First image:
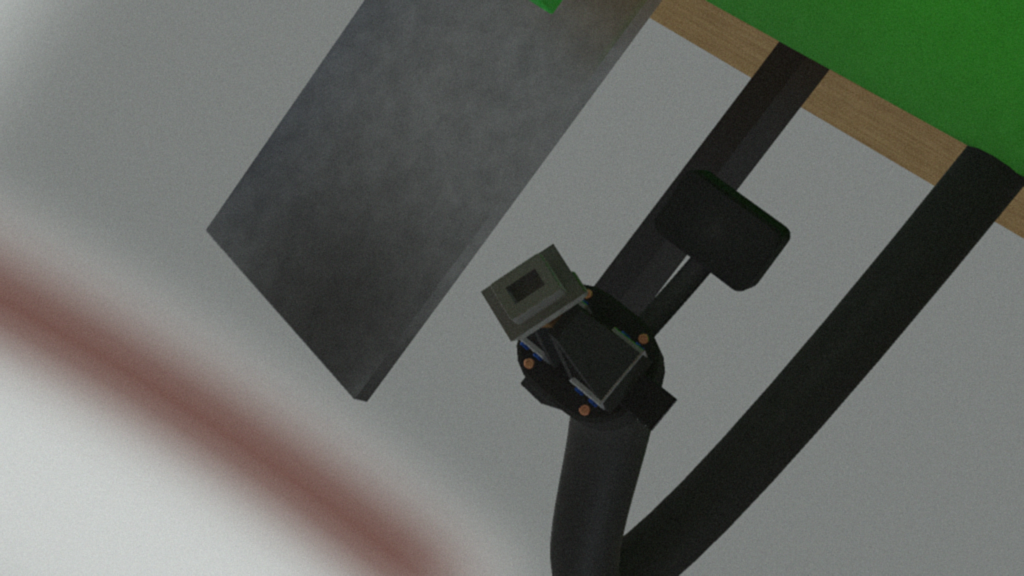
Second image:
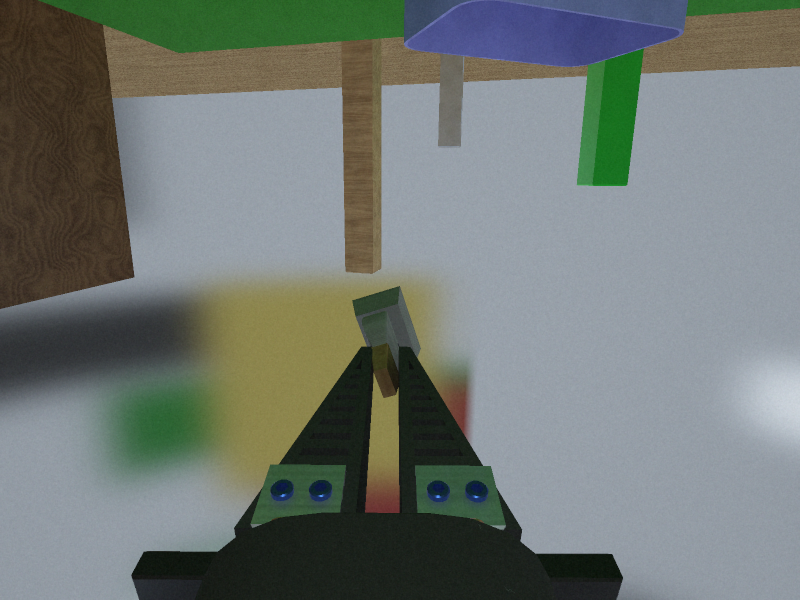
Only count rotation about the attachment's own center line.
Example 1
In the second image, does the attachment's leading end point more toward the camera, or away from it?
Away
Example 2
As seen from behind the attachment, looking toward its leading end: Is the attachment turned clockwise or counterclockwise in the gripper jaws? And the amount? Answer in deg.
Counterclockwise, 18°
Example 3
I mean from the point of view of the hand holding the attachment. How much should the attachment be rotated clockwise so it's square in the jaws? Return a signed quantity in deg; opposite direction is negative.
18
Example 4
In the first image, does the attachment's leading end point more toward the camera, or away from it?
Toward
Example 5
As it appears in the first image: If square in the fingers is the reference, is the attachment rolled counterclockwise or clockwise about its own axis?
Clockwise
